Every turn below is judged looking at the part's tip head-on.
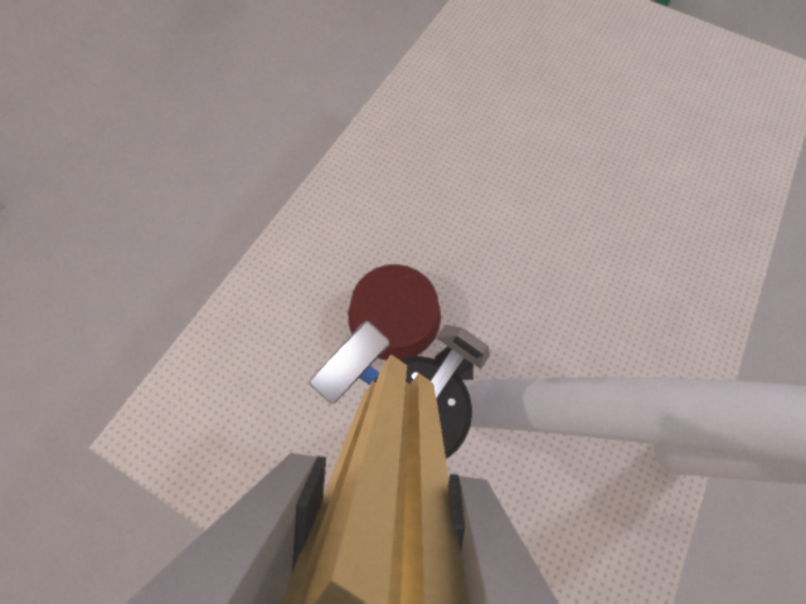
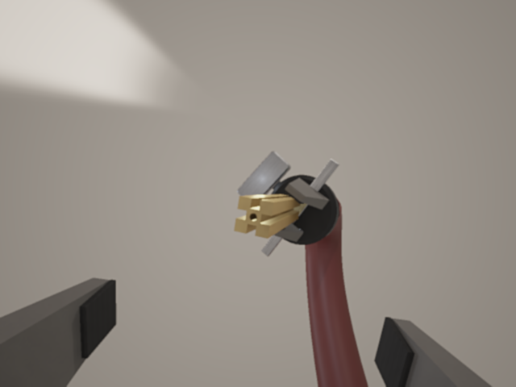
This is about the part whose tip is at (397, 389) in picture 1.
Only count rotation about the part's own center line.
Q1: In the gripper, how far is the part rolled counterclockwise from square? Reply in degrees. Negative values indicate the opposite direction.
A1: +27
